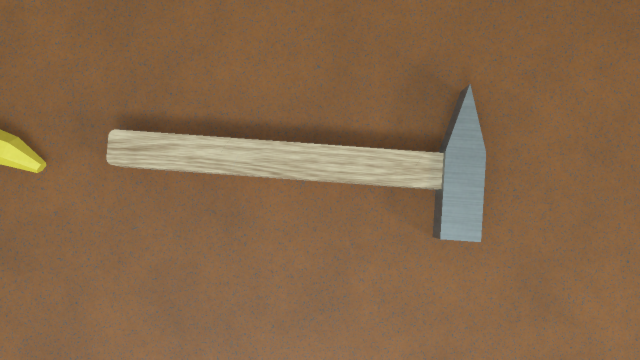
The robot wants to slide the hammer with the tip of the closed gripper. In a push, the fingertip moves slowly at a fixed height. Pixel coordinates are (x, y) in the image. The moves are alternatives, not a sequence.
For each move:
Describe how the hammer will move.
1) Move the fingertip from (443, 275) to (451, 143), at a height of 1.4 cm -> It slides, and turns counterclockwise by about 30° (seen from above).
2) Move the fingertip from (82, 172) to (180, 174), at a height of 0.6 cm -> It slides along with almost no turn.
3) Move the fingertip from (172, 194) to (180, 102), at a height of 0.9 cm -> It slides, and turns clockwise by about 20° (seen from above).
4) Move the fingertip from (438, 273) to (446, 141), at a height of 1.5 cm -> It slides, and turns counterclockwise by about 20° (seen from above).
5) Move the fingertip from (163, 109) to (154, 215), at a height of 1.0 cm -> It slides, and turns counterclockwise by about 20° (seen from above).
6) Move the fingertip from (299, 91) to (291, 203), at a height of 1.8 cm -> It slides, and turns counterclockwise by about 25° (seen from above).
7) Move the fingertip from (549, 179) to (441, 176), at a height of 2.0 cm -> It slides along with almost no turn.
